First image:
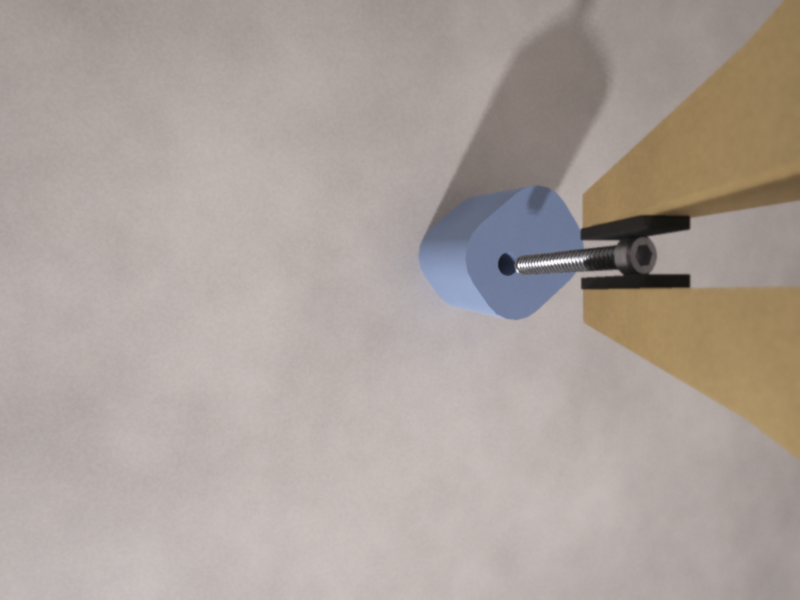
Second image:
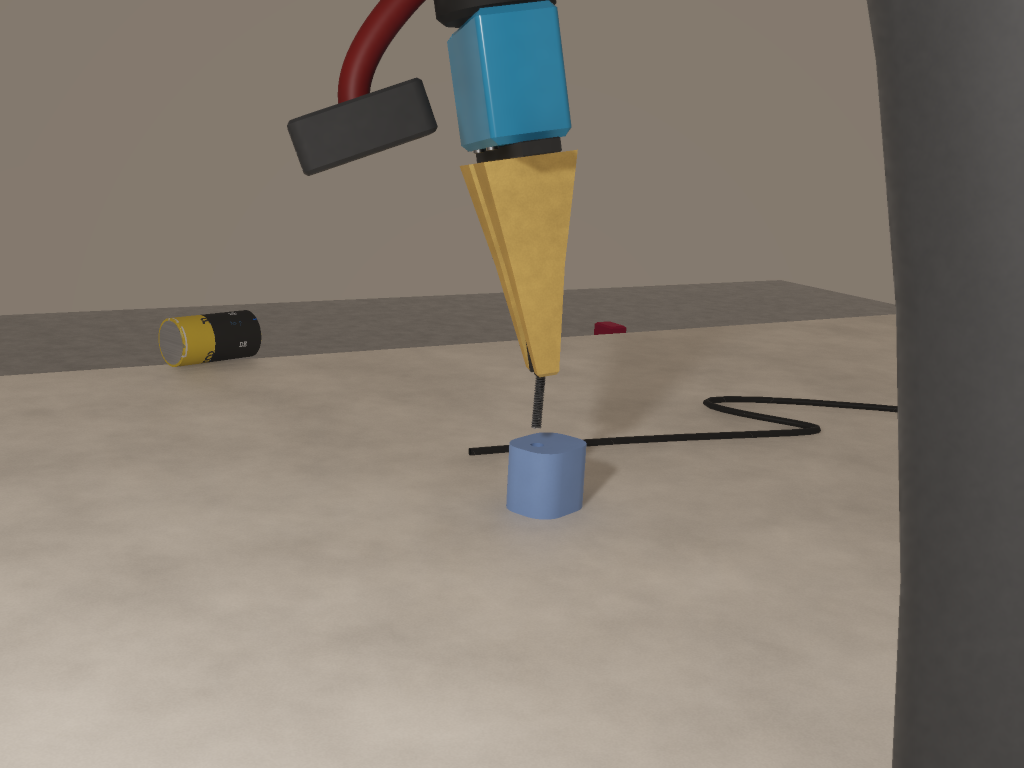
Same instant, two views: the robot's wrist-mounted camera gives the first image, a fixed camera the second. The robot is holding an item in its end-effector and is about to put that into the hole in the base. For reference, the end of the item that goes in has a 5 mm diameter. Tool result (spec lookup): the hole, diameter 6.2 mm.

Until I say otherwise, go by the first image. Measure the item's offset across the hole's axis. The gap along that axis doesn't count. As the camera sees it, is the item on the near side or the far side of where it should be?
the near side
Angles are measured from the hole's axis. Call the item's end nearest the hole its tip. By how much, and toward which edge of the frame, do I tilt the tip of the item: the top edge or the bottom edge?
5° toward the top edge
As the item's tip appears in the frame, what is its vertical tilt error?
Tip tilted down
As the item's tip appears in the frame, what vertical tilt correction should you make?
Tip tilted up
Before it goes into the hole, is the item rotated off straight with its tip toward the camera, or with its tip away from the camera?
It's rotated with its tip toward the camera.
